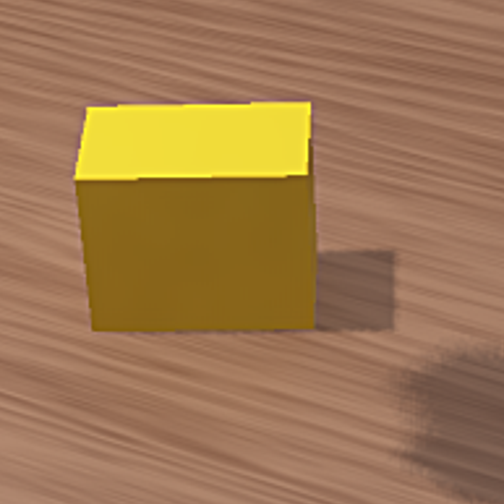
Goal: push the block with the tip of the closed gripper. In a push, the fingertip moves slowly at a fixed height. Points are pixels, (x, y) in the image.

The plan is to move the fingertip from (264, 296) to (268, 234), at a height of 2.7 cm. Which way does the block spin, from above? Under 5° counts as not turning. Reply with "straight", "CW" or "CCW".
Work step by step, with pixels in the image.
In the image, it goes mostly up.
The center of mass is at (200, 217).
The push's line passes right of the center of mass.
Pushing up, right of the center of mass, turns it counterclockwise.
Answer: CCW
